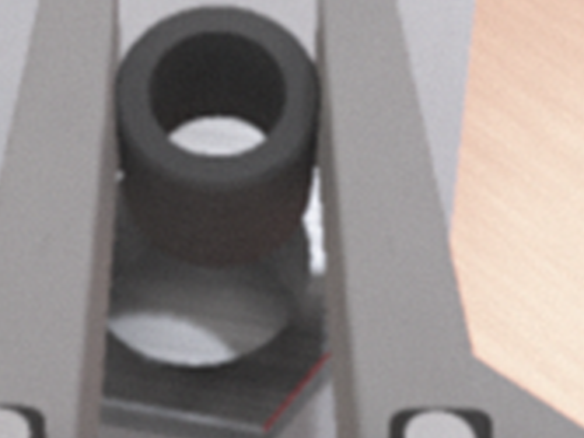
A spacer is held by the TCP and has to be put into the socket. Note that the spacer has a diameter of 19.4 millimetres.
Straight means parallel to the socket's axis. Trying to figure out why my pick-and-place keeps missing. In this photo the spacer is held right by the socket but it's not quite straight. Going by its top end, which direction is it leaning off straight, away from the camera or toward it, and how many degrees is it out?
Toward the camera, 5°

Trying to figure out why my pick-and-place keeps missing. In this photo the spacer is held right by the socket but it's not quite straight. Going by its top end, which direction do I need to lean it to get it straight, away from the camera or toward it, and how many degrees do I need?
Away from the camera, 5°

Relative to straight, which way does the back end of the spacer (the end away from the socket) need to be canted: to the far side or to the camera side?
Far side

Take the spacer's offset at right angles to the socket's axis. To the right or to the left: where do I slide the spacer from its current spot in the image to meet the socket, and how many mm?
To the left, 2 mm

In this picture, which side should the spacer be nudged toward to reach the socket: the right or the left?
It should be nudged toward the left.

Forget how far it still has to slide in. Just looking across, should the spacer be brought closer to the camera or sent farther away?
closer
